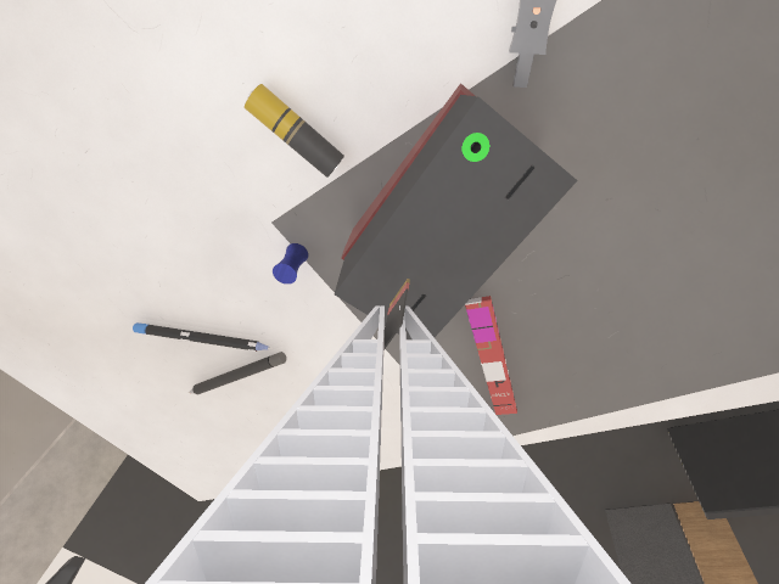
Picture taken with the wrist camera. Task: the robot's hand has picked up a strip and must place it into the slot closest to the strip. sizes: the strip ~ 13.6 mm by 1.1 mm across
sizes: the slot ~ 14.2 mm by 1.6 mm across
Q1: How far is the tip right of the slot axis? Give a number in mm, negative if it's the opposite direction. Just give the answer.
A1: -5.7

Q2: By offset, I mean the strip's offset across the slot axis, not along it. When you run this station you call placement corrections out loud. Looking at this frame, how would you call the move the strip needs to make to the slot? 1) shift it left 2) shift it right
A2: 2

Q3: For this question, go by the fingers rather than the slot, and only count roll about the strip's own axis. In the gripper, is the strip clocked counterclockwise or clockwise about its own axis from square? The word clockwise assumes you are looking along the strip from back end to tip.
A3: Clockwise

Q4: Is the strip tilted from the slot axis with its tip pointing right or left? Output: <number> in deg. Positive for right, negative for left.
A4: 5

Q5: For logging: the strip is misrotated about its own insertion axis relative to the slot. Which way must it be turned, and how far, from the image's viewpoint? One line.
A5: clockwise 4 degrees

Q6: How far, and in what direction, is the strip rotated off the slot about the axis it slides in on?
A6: 4 degrees counterclockwise

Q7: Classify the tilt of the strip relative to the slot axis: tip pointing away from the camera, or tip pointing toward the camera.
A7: Away

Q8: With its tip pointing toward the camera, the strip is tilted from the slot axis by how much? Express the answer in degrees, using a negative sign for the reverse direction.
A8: -4

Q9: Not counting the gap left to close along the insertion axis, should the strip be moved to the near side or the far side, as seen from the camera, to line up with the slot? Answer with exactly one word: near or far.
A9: far

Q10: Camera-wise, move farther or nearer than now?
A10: Farther

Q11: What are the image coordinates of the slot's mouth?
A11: (414, 307)

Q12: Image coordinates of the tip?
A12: (399, 292)

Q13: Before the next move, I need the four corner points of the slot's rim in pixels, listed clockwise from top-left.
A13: (423, 294), (426, 296), (406, 319), (403, 317)

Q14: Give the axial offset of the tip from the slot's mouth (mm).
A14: 6.8

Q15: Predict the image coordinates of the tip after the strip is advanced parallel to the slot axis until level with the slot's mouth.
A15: (399, 284)

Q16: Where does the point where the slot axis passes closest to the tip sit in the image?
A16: (415, 315)
